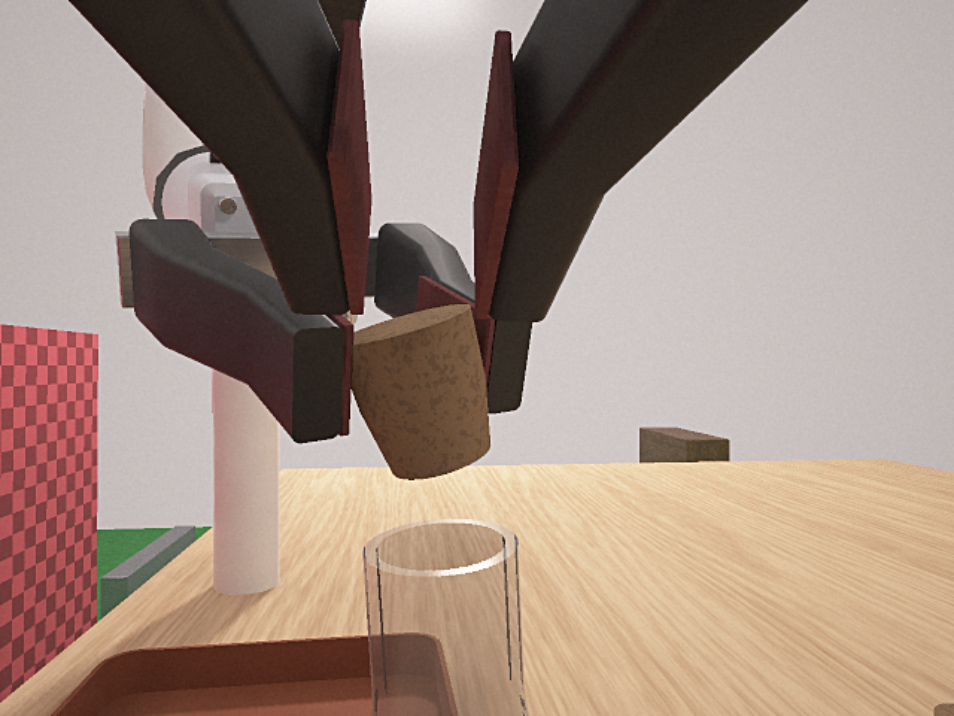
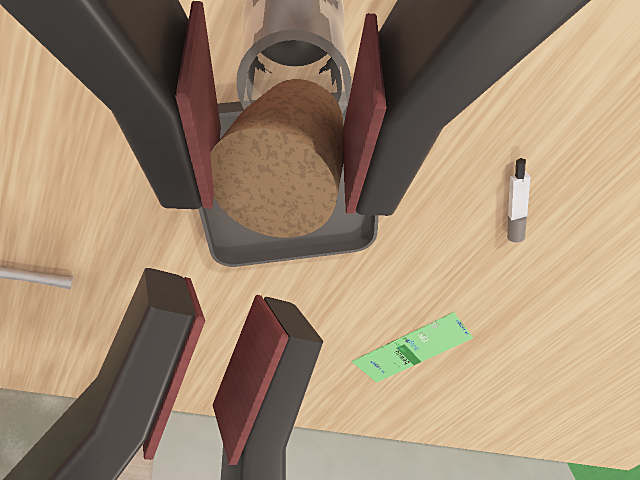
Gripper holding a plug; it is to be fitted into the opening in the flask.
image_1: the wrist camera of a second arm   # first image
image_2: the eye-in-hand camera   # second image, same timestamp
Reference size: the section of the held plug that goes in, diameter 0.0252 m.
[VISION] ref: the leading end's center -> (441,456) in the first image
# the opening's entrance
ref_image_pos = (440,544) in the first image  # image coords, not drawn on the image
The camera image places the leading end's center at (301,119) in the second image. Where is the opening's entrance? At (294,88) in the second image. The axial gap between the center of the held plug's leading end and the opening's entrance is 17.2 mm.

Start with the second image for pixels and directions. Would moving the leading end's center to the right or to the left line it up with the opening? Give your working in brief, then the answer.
Leading end at (301,119), opening at (294,88)
Gap along the axis ≈ 17.2 mm
Pushed straight in, it lands at (300,85)
Its miss has a component of 6.5 px to the right
Scale that way ≈ 3.75 px/mm
Offset = 6.5 / 3.75 = 1.7 mm
Final answer: left

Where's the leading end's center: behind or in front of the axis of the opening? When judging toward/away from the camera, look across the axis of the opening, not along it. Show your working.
The second image: leading end at (301,119), opening at (294,88)
The first image: leading end at (441,456), opening at (440,544)
Let g be the gap along the axis, d the offset away from the second image's camera, and s the offset to the right in the second image
s ≈ 1.7 mm
In the second image it looks 7.1 mm out along the axis: 0.46 g + 0.89 d - 0.01 s = 7.1
In the first image it looks 16.7 mm out along the axis: 0.94 g - 0.3 d + 0.18 s = 16.7
Solving: g = 17.2 mm, d = -0.9 mm
Final answer: in front

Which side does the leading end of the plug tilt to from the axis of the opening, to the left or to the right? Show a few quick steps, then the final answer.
Leading end at (301,119)
20 mm back along its center line: (280,166)
If it were straight, that would be at (303,169)
The difference has a component of 22.6 px to the left
At about 4.76 px/mm, that's 22.6 / 4.76 = 4.7 mm
Its tail end leans asin(4.7 / 20) = 14° that way, so its leading end points to the right
Final answer: right

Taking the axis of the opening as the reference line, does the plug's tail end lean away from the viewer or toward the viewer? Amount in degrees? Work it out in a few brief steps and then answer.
Leading end at (301,119)
20 mm back along its center line: (280,166)
If it were straight, that would be at (303,169)
The difference has a component of 1.8 px toward the viewer
At about 3.86 px/mm, that's 1.8 / 3.86 = 0.5 mm
Its tail end leans asin(0.5 / 20) = 1° that way, so its leading end points away from the viewer
Final answer: 1° toward

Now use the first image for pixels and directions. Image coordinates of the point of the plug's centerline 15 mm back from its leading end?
(420,386)

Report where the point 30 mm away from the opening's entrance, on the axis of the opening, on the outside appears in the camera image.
(432,394)

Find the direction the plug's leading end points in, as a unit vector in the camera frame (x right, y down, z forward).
[0.26, 0.95, 0.20]

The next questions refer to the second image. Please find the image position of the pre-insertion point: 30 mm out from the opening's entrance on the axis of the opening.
(294,153)

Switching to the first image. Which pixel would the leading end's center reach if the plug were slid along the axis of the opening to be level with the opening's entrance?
(446,541)
